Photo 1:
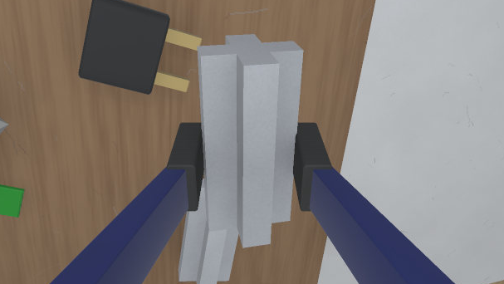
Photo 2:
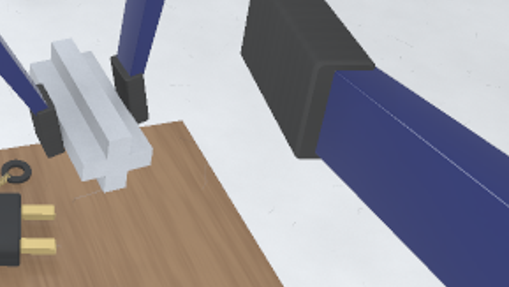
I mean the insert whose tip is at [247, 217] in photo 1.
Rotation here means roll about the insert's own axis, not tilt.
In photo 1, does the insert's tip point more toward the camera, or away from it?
away

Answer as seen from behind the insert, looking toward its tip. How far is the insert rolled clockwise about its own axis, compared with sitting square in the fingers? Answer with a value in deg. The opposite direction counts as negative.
-11
